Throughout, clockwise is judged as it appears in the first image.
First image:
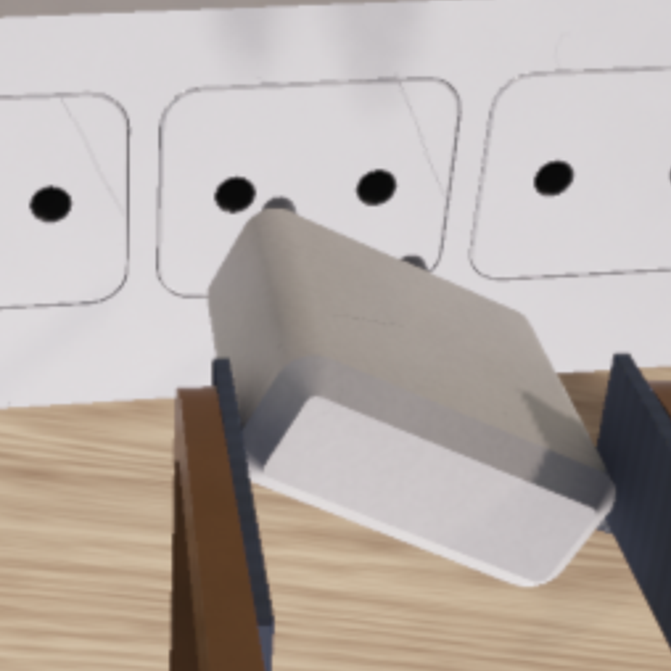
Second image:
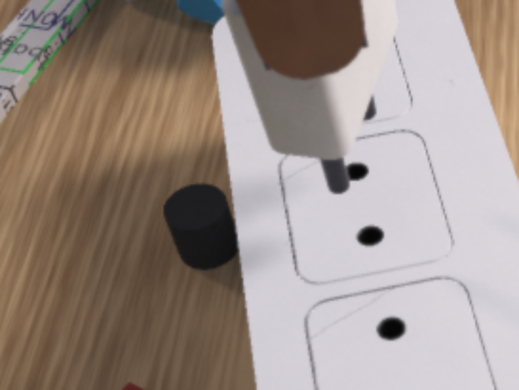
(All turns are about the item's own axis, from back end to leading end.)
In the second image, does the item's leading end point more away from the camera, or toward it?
away
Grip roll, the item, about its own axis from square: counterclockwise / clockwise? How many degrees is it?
clockwise, 26°
